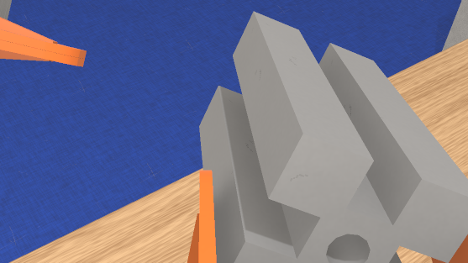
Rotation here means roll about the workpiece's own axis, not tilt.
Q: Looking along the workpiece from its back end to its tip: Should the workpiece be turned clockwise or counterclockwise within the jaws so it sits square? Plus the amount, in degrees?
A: 24 deg counterclockwise

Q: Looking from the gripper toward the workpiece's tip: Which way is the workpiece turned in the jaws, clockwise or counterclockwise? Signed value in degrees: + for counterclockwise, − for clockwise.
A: -24

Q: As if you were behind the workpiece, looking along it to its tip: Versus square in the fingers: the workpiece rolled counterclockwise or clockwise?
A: Clockwise
